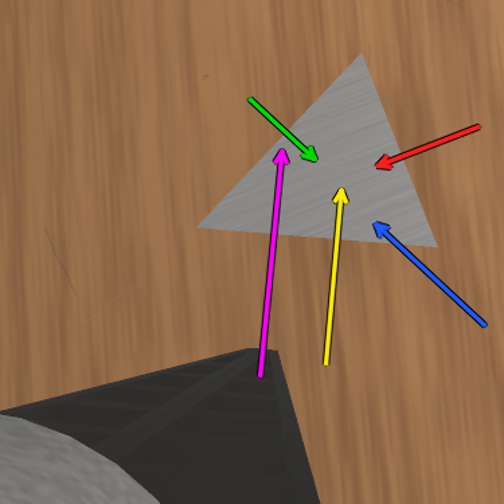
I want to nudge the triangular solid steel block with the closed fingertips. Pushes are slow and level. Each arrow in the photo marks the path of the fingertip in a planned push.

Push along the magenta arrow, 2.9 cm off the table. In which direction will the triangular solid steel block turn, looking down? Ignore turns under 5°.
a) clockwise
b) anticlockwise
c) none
a
